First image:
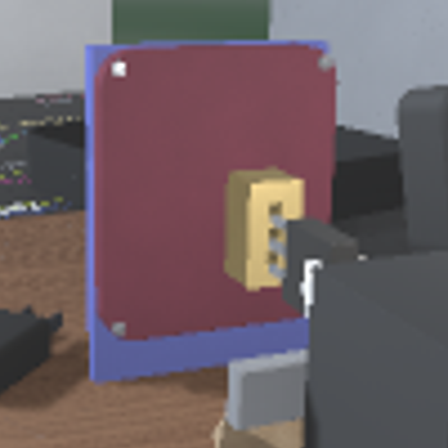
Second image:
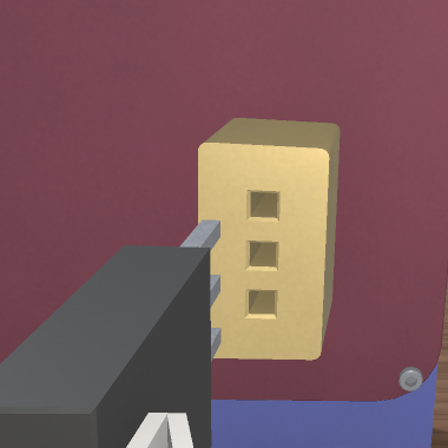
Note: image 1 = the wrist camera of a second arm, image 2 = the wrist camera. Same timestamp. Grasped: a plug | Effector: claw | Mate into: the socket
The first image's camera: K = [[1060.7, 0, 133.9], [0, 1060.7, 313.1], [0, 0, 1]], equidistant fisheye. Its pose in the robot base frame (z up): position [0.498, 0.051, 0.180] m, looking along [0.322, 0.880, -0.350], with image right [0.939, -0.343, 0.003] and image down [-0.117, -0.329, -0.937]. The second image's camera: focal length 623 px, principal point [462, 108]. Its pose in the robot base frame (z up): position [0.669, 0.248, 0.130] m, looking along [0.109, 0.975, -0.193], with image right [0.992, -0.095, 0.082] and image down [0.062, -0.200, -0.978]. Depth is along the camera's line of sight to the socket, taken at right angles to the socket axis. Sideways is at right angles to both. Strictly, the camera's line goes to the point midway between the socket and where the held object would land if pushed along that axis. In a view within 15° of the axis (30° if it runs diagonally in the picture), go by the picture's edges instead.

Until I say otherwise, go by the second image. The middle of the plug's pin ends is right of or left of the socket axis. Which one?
Left
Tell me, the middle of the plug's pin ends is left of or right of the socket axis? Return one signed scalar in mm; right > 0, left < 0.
-4.4
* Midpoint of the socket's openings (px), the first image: [274, 234]
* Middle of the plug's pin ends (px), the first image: [272, 244]
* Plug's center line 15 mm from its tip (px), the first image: [295, 257]
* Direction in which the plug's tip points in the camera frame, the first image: [-0.34, -0.33, 0.88]
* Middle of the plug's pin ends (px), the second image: [211, 282]
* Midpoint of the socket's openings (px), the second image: [262, 256]
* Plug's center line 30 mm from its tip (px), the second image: [114, 438]
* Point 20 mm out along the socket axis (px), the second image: [226, 327]
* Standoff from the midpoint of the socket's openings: 8.4 mm
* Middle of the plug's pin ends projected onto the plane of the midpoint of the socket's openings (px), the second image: [228, 256]
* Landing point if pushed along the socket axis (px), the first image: [260, 236]
